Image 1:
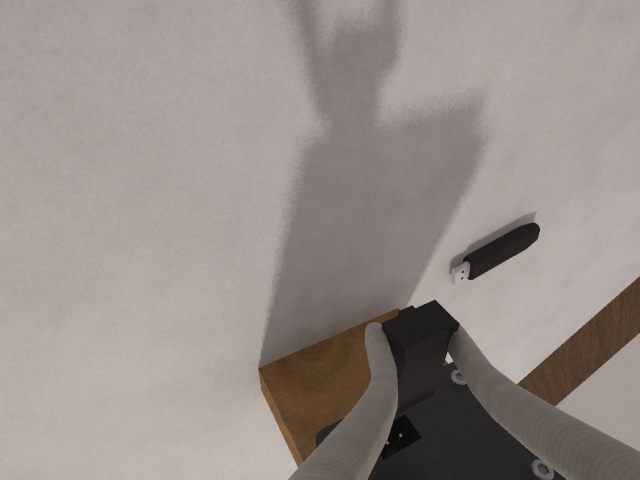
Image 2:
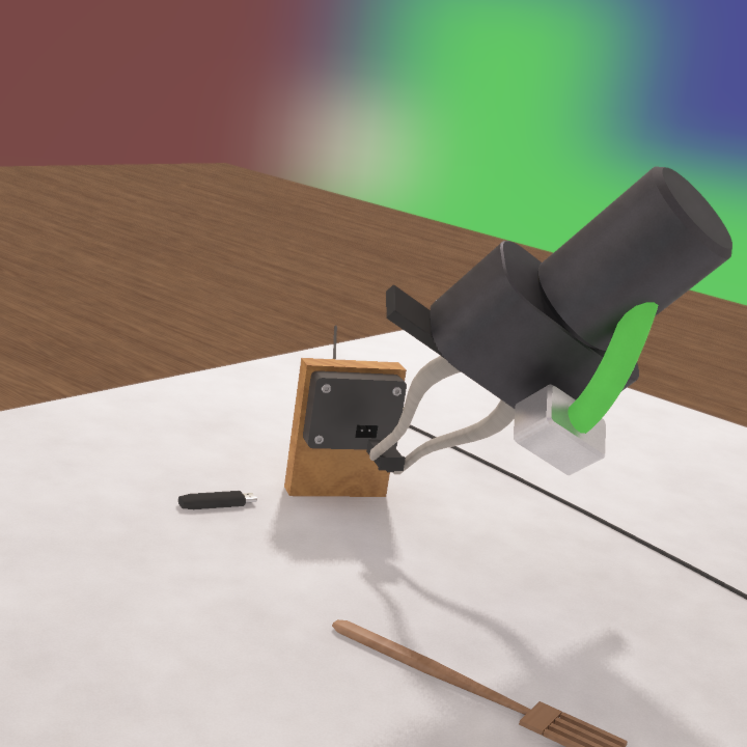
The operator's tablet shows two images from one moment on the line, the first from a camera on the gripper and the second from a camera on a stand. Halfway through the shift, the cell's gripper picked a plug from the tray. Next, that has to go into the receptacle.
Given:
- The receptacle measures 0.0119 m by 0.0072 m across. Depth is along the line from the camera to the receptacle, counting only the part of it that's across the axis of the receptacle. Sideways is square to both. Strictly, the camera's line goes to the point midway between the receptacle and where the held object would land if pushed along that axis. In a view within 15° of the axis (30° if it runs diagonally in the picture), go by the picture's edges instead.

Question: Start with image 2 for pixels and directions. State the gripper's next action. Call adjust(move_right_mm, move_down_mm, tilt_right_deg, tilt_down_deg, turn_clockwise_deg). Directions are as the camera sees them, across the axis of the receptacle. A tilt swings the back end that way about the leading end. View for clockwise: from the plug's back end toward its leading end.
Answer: adjust(0.0, 0.0, 0, 0, 0)

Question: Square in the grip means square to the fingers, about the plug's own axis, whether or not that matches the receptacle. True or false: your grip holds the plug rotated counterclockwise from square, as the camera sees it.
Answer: True

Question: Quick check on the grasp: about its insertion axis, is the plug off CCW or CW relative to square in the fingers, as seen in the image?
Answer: CCW
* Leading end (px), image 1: (404, 394)
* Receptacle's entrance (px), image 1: (394, 436)
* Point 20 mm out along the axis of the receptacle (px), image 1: (404, 392)
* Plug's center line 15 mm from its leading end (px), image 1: (414, 353)
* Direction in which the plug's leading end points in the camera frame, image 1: [0.00, 0.78, 0.63]
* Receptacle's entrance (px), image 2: (366, 431)
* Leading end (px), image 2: (377, 445)
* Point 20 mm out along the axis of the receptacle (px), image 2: (377, 445)
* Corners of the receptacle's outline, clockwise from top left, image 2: (356, 425), (378, 425), (376, 438), (355, 437)
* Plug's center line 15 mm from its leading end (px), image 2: (386, 456)
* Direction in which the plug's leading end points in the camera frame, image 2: [-0.30, -0.33, 0.90]
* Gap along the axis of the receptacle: 19.5 mm
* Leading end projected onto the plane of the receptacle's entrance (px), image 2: (366, 431)
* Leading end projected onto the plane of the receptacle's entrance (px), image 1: (394, 436)
